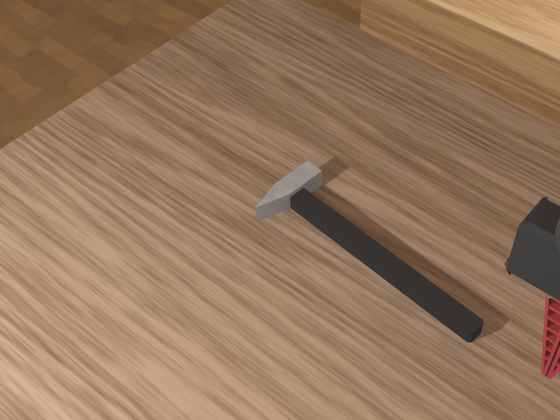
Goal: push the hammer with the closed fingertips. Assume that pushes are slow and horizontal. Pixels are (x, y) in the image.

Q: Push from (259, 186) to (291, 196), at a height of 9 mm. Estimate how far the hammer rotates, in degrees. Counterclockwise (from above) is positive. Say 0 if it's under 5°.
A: 0
